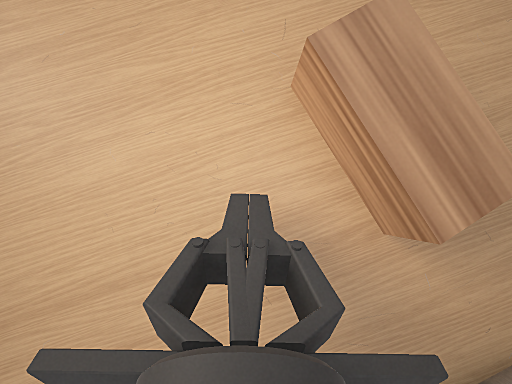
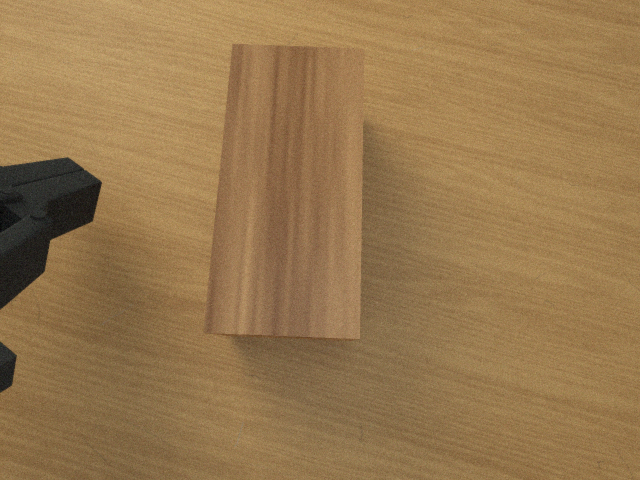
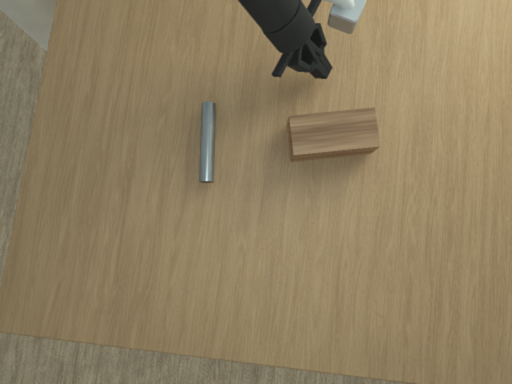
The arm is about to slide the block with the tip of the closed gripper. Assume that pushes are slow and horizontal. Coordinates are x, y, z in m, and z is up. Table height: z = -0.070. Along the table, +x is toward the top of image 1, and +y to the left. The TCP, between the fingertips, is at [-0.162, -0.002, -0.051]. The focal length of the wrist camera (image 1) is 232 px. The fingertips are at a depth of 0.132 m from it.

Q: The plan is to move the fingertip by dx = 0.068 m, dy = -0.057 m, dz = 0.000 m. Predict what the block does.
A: It slides, and turns clockwise by about 10° (seen from above).
